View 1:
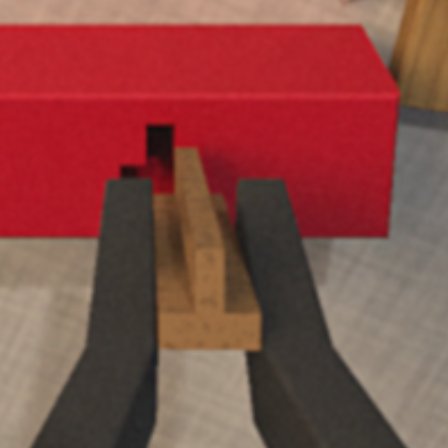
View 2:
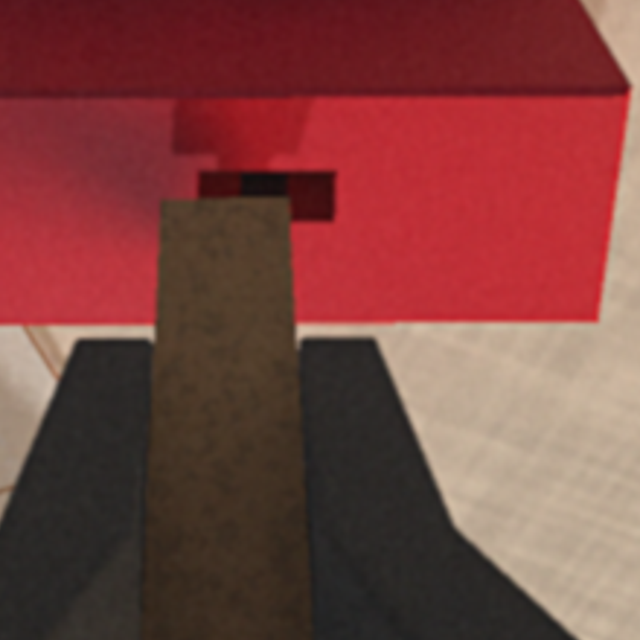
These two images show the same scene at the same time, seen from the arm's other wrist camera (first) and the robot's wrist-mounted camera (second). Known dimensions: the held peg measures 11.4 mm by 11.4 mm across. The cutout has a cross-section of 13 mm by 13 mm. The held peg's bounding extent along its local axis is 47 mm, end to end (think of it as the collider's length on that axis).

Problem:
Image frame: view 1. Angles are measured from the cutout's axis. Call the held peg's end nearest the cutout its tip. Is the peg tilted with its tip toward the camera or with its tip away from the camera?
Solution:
It's tilted 15° with its tip away from the camera.
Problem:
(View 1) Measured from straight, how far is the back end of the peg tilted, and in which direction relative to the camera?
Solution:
15°, toward the camera
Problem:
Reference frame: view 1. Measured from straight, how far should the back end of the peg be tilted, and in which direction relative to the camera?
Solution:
15°, away from the camera
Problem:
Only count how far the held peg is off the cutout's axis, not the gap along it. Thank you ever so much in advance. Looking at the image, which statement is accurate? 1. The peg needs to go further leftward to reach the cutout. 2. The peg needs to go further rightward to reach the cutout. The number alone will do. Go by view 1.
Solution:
1
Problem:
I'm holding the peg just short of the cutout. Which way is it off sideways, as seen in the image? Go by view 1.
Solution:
Right.
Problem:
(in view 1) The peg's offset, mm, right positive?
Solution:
4 mm
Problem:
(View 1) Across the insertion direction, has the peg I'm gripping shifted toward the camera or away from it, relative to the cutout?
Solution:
It has shifted away from the camera.
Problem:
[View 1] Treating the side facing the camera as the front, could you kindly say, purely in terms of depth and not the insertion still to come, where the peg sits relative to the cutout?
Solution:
Behind it
